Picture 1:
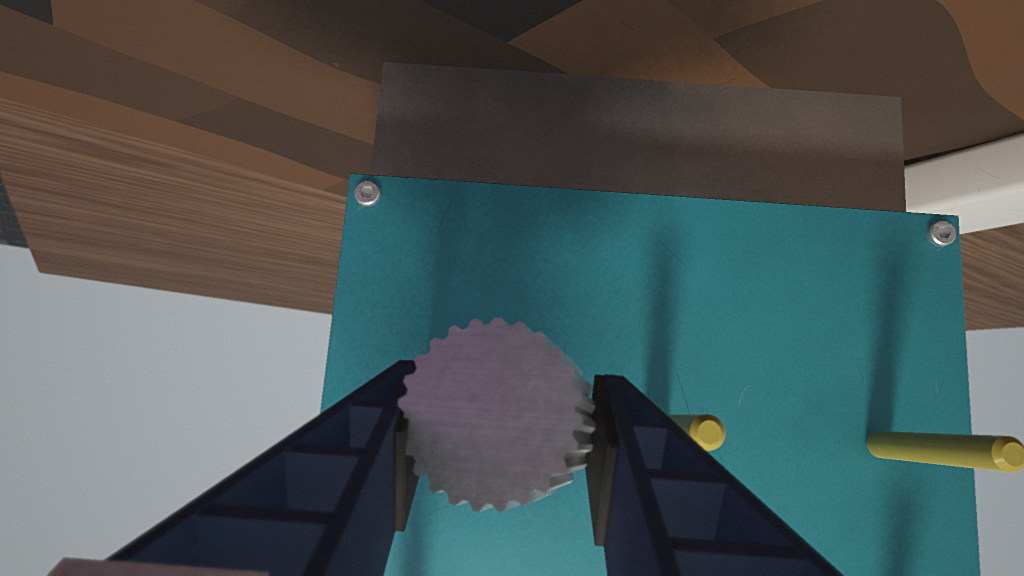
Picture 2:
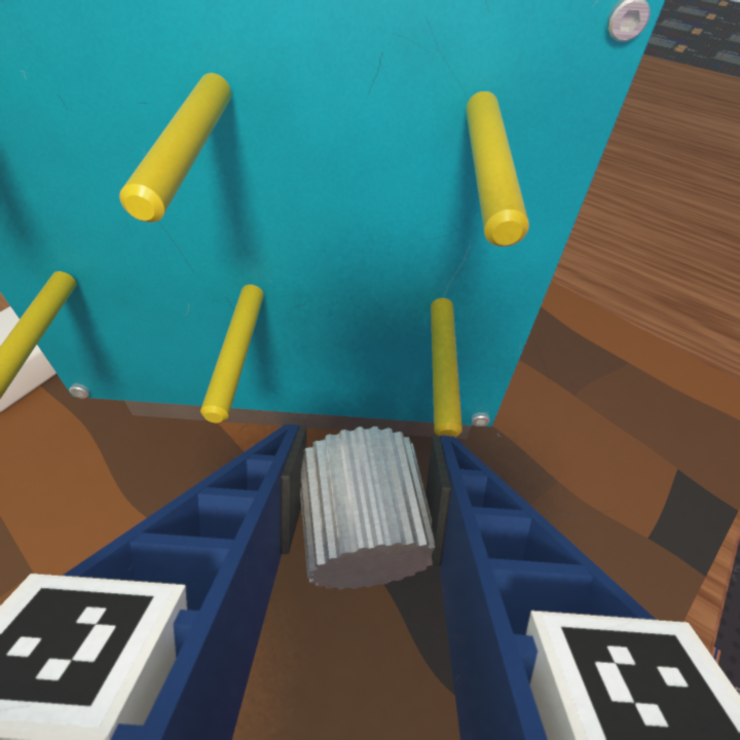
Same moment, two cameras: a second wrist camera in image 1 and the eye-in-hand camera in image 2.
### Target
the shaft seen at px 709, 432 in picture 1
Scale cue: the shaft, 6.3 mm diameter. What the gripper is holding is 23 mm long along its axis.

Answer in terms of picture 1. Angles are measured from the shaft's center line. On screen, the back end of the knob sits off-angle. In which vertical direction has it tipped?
Up

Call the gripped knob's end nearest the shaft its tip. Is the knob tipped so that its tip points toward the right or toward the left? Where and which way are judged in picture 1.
Its tip points toward the right.

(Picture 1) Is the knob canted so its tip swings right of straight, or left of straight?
Right

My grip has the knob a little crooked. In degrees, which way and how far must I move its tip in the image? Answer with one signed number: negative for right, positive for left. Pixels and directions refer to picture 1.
12.9°

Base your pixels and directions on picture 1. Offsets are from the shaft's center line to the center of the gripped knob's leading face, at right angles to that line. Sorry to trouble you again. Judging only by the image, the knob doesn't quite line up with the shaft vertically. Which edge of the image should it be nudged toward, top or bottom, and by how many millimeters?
Bottom, 2 mm

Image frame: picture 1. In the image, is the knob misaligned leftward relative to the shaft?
Yes

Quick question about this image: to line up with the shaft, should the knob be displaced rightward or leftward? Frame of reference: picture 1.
It should be displaced rightward.

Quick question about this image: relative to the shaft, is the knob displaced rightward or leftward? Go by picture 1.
It's displaced leftward.
